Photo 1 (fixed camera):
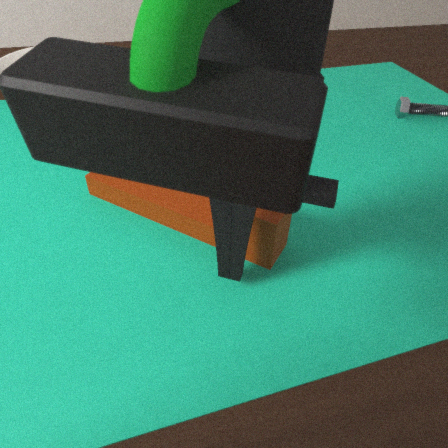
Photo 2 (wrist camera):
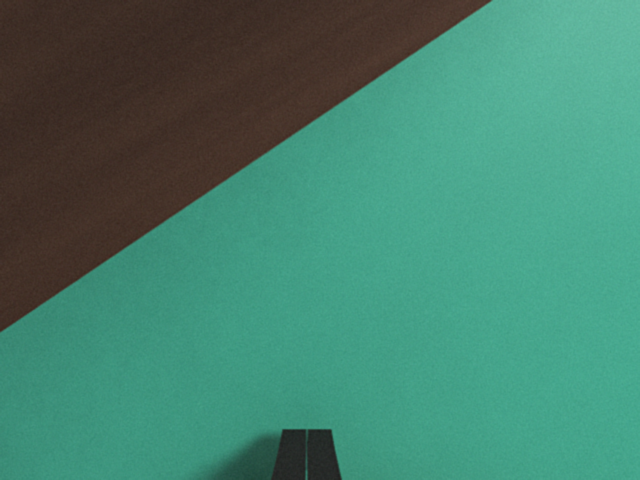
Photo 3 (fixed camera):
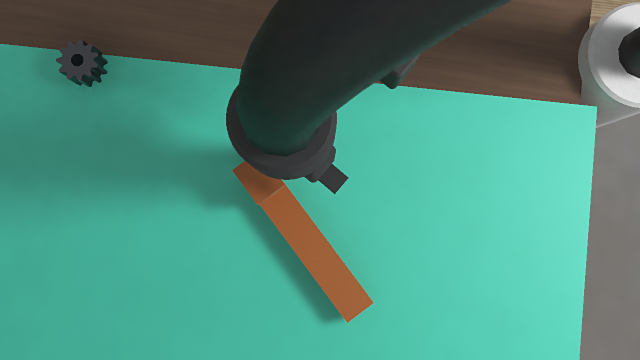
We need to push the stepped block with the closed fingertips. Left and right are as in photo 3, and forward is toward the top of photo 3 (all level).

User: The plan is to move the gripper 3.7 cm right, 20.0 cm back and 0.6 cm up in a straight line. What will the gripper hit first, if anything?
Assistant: The stepped block
